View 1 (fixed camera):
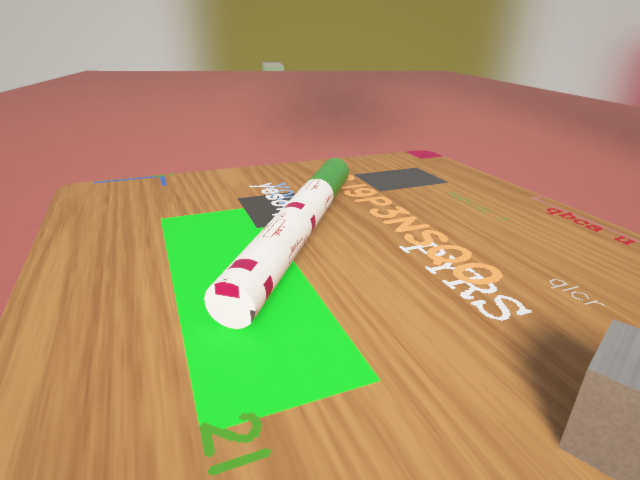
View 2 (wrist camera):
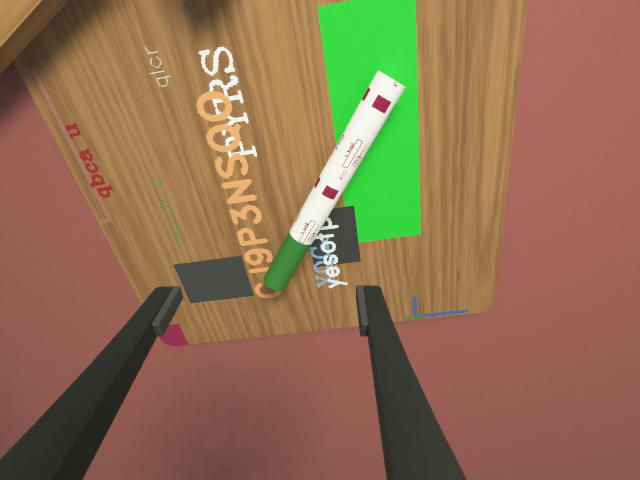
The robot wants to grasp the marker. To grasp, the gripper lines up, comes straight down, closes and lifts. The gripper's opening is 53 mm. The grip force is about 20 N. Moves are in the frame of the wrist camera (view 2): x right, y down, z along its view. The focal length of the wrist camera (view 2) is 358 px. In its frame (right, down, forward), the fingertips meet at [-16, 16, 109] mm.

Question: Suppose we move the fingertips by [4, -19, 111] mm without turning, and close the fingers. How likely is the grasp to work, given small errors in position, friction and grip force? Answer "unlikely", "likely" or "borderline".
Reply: borderline
